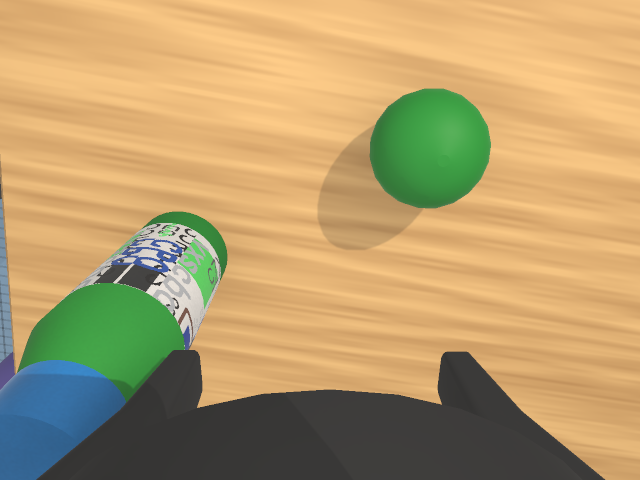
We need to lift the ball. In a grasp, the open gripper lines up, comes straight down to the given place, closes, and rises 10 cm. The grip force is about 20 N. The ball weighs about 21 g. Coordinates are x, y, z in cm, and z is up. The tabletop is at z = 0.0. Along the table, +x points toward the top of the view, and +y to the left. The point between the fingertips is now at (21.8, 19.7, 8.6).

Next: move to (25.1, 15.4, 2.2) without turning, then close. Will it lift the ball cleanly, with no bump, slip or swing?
Yes.

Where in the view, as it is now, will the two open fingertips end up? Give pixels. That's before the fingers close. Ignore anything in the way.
(358, 177) and (523, 178)

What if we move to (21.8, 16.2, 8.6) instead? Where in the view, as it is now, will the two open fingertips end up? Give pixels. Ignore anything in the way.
(342, 370) and (579, 371)

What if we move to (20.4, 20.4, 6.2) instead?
(199, 360) and (390, 361)
